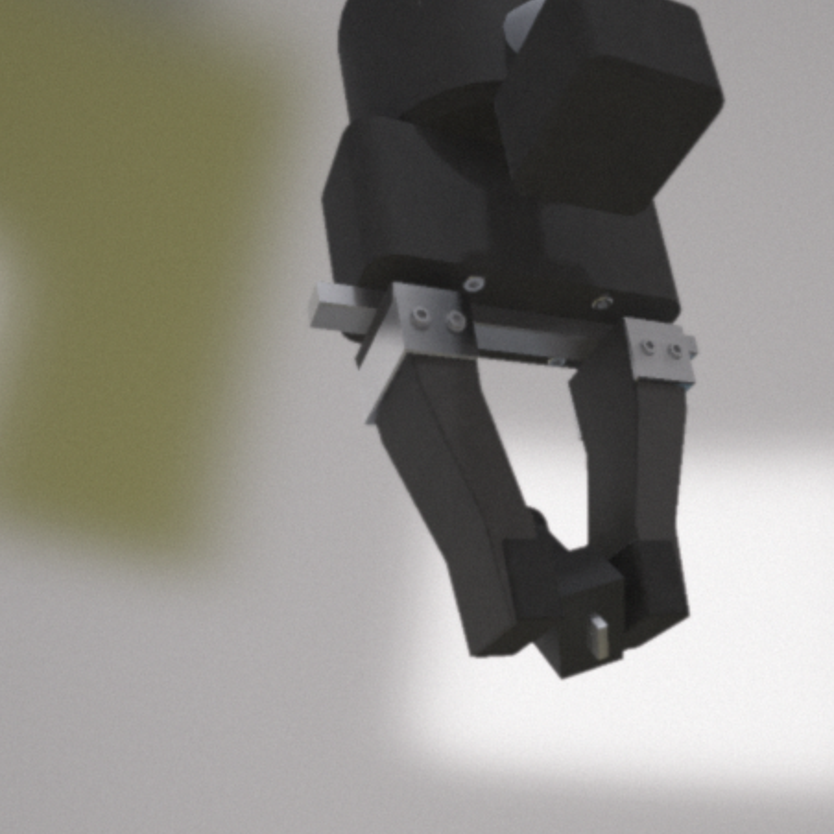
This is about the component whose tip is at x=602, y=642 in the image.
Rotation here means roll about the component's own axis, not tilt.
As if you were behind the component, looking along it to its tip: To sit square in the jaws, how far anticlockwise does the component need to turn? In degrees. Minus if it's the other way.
17
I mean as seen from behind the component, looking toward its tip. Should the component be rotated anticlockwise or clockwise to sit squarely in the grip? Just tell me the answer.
anticlockwise
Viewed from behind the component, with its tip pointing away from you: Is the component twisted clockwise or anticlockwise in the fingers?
clockwise
